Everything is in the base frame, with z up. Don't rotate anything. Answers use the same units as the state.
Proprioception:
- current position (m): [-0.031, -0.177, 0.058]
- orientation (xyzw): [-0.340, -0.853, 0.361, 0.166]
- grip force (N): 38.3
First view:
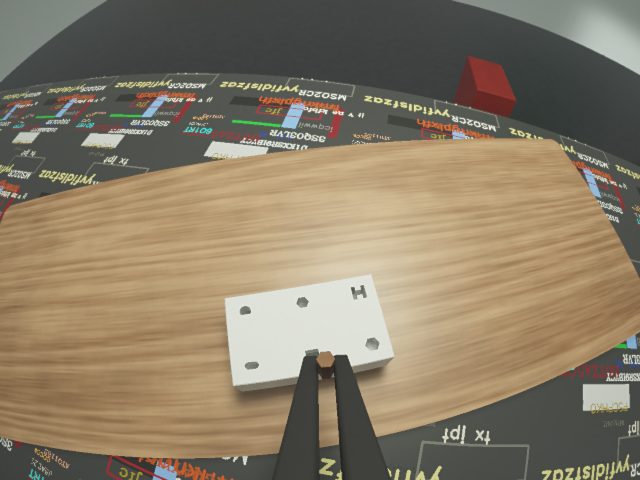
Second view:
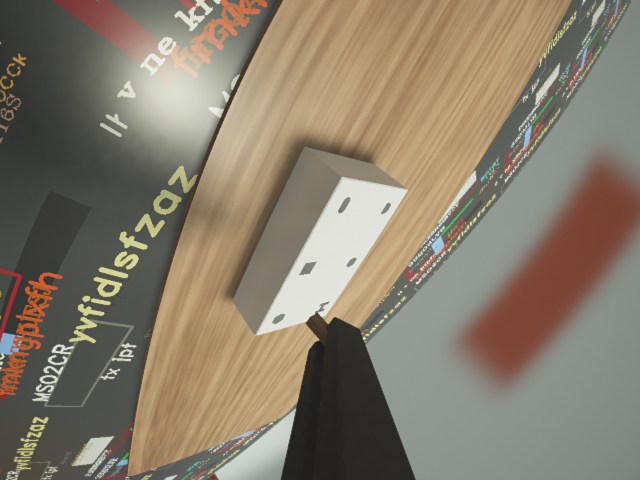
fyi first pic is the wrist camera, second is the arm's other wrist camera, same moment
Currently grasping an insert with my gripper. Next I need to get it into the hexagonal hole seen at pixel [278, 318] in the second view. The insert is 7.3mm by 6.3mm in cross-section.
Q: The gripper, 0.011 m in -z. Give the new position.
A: [-0.031, -0.177, 0.047]

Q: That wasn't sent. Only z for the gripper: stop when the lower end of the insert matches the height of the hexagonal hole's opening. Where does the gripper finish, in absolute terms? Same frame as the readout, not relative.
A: [-0.031, -0.177, 0.035]
